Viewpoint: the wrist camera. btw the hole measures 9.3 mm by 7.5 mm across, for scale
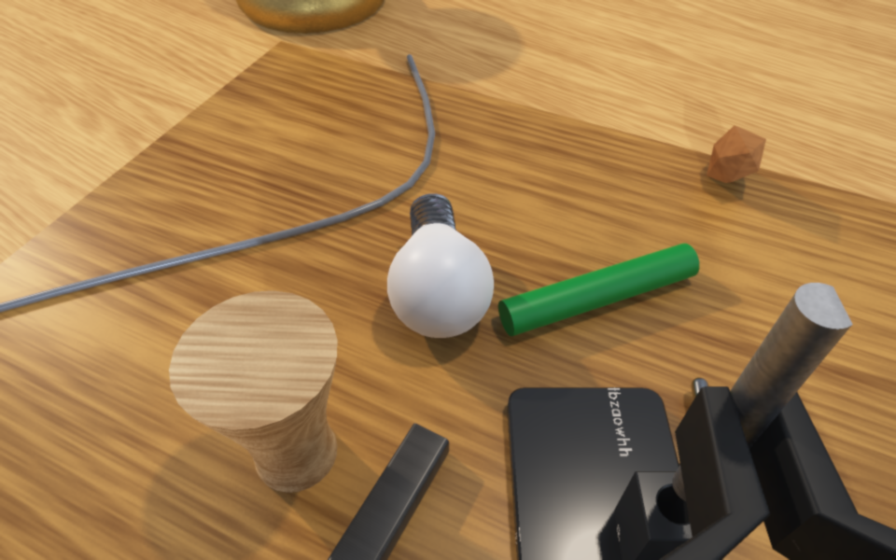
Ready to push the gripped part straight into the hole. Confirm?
Yes. It's lined up and straight, so push it straight in.

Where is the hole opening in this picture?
(677, 504)

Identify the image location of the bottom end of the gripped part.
(691, 485)

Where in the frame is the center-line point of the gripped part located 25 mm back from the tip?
(729, 435)

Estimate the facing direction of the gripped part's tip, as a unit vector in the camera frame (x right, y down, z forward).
[0.00, 0.65, 0.76]

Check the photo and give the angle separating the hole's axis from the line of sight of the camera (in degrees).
27.8

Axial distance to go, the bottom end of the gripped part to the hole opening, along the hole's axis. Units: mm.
11.4 mm

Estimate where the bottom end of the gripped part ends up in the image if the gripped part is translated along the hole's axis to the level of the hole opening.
(677, 504)
